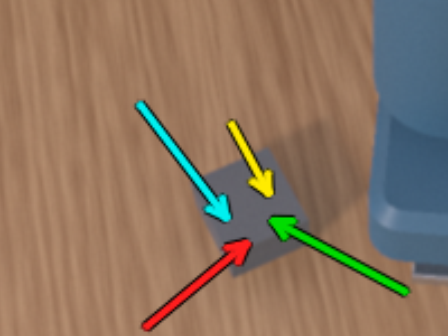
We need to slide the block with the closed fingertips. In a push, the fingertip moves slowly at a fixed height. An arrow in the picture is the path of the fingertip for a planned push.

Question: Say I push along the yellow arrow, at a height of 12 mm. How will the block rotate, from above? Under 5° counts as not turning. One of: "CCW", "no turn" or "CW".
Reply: CW
